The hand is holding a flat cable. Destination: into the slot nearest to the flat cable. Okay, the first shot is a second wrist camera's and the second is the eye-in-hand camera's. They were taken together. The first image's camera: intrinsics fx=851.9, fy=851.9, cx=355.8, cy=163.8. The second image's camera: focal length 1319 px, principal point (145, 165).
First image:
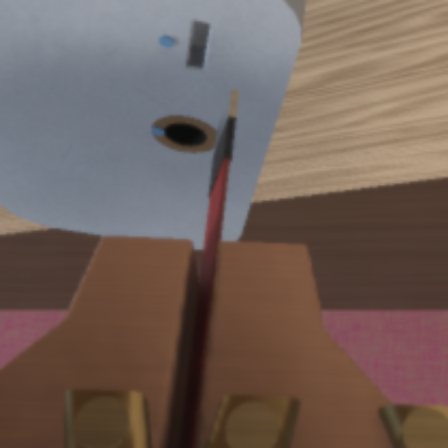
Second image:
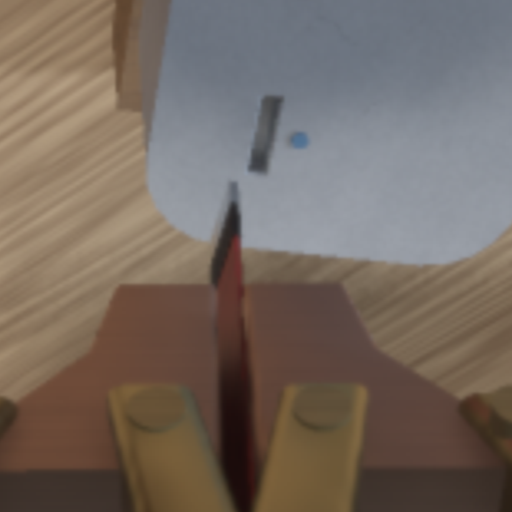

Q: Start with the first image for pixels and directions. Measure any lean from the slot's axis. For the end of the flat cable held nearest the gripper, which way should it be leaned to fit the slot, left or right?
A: left
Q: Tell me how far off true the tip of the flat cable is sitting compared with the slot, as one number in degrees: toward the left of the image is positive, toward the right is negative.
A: 2.3°
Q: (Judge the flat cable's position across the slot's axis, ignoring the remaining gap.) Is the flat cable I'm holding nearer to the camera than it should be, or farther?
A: It's nearer than it should be.
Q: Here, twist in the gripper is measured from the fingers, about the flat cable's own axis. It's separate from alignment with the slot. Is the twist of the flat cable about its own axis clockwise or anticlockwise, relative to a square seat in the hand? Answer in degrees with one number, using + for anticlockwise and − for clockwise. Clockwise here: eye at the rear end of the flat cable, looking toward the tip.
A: -14.5
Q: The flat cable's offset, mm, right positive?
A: 5.1 mm
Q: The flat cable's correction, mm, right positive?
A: -5.1 mm
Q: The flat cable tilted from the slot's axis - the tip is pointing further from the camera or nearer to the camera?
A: Further
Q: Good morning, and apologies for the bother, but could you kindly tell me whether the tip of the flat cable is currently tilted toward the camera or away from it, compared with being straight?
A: Away
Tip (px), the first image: (227, 111)
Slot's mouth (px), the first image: (198, 46)
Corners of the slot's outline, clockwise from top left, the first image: (193, 21), (210, 25), (202, 70), (187, 67)
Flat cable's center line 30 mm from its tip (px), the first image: (200, 341)
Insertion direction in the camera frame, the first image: [0.06, -0.85, 0.52]
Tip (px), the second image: (223, 214)
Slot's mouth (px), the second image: (264, 136)
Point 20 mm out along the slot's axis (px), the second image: (285, 226)
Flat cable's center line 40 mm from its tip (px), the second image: (237, 491)
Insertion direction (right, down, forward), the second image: [-0.03, -0.47, 0.88]
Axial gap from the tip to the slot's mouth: 11.9 mm
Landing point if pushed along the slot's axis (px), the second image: (214, 162)
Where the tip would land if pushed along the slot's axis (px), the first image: (240, 36)
